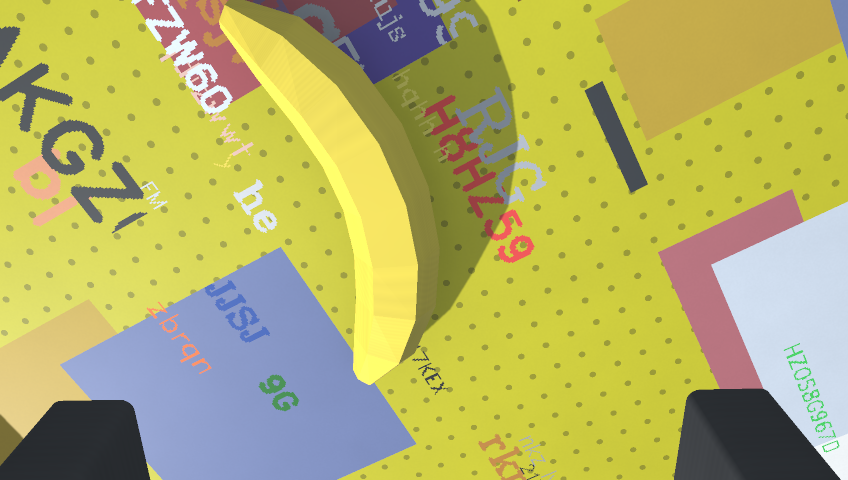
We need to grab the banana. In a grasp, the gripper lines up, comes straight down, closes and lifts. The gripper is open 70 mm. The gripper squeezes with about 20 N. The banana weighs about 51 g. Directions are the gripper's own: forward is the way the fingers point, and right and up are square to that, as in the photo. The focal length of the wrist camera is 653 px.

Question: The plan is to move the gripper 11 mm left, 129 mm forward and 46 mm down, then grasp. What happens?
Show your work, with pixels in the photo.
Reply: Open fingertips: (286, 301) and (491, 297)
Their height above the table: 7 mm
Way in: clear.
The fingers overlap it by 17 mm from their tips.
Width at the pads: 27 mm
Once gripped, the pads press on it about 5° from head-on.
Weight: about 51 g
Center of mass: (365, 203), 36 mm horizontally from the middle of where it's gripped
The pads can hold that.
Answer: It's held firmly, and lifts cleanly.

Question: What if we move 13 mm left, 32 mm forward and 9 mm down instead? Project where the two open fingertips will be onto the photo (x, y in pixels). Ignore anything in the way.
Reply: (149, 369) and (535, 362)

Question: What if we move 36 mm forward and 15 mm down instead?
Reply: (233, 382) and (600, 376)

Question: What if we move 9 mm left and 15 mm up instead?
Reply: (51, 352) and (620, 342)
